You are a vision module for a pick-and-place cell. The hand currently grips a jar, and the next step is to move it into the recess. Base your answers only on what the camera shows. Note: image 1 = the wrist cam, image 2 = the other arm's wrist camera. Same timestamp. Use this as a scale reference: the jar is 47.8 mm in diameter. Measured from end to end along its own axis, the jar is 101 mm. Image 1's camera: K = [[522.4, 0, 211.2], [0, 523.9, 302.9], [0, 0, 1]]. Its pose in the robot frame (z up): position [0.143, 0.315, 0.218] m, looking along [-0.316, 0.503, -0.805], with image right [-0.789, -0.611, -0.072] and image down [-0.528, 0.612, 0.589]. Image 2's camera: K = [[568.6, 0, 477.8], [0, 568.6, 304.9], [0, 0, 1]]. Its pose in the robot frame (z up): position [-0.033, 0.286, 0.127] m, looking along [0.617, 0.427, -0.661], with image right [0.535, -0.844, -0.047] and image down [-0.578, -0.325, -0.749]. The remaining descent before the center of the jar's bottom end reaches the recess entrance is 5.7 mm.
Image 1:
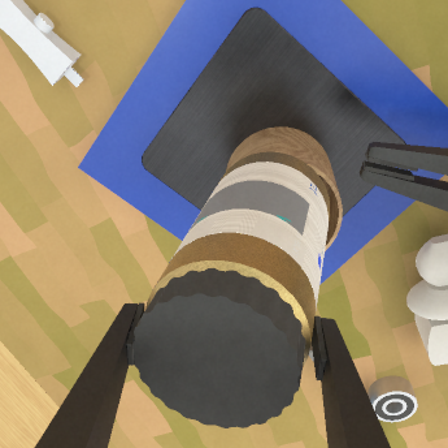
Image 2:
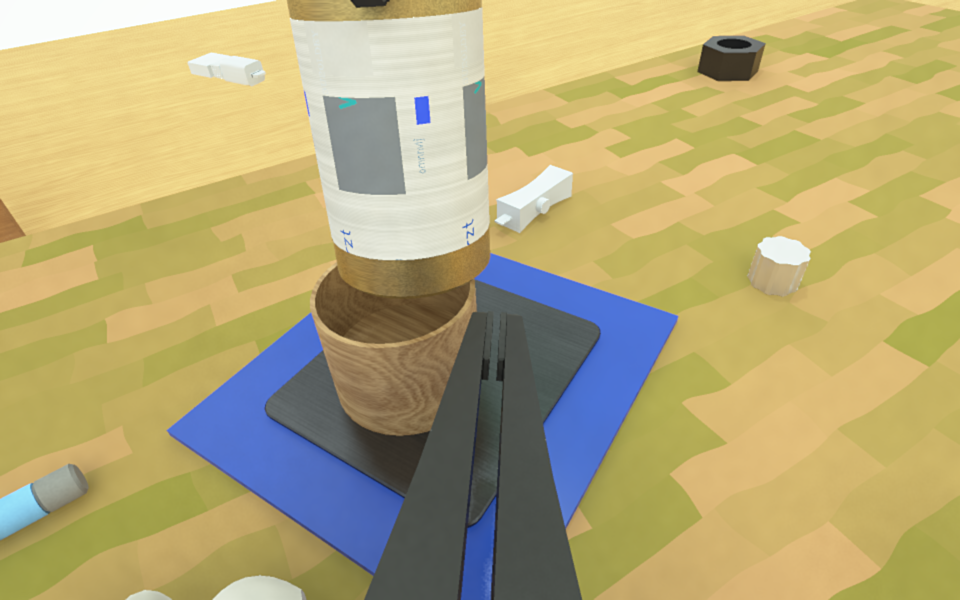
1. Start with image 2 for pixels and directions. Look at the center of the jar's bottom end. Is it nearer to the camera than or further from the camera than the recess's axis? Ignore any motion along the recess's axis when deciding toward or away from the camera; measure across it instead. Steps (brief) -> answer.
Image 2: leading end at (415, 263), recess at (393, 288)
Image 1: leading end at (271, 207), recess at (280, 218)
Let g be the gap along the axis, d the offset away from image 2's camera, and s the offset to the right in image 2
s ≈ 8.3 mm
In image 2 it looks 6.6 mm out along the axis: 0.78 g + 0.62 d - 0.02 s = 6.6
In image 1 it looks -3.4 mm across the axis (right is positive): -1.0 d + 0.04 s = -3.4
Solving: g = 5.7 mm, d = 3.7 mm
=> Further
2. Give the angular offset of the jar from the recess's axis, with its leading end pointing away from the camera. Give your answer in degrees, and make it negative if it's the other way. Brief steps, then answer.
If it were straight, the jar would be seen about 53° from end-on
It's seen about 63° from end-on
Its tail end leans 63 - 53 = 10° further from the camera, so its leading end points nearer to the camera
=> -10
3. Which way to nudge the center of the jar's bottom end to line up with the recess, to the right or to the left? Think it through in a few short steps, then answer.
Leading end at (415, 263), recess at (393, 288)
Gap along the axis ≈ 5.7 mm
Pushed straight in, it lands at (417, 277)
Its miss has a component of 26.1 px to the right
Scale that way ≈ 3.14 px/mm
Offset = 26.1 / 3.14 = 8.3 mm
=> Left
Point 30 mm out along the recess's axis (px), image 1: (283, 254)
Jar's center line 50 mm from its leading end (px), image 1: (249, 267)
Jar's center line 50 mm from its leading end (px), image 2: (397, 99)
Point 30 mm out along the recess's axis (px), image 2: (377, 207)
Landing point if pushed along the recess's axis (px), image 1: (271, 201)
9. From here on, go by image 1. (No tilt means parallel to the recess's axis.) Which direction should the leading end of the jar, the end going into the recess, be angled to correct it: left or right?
left
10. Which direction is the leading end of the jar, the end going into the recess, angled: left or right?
right
